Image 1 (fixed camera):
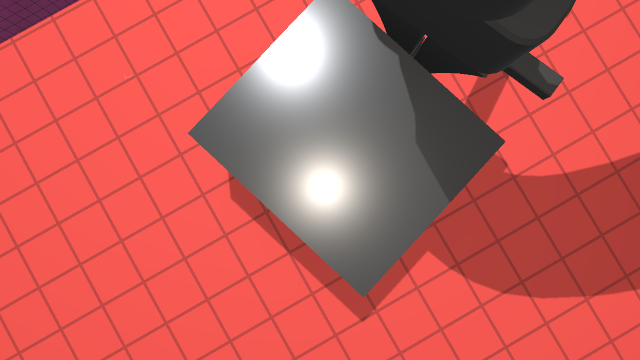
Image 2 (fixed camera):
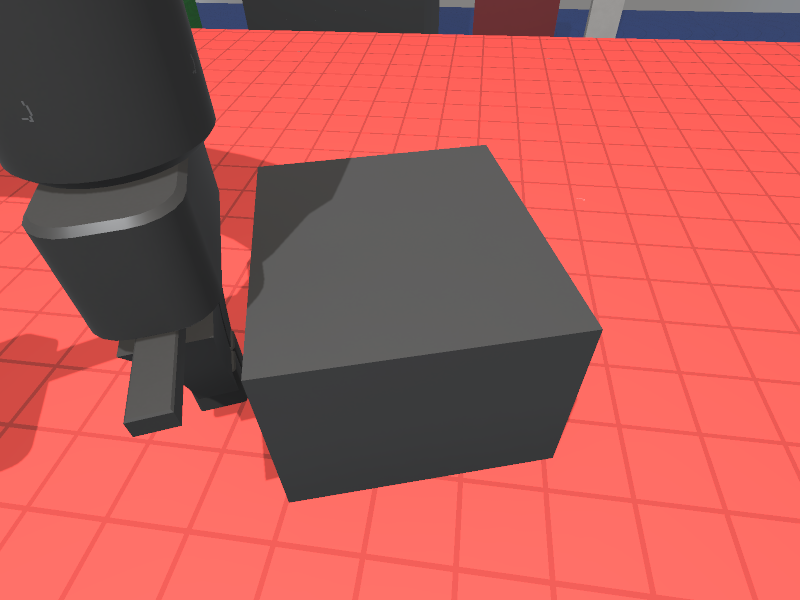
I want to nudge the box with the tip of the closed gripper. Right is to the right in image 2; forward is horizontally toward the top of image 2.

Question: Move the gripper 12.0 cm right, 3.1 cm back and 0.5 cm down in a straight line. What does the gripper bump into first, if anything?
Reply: The box
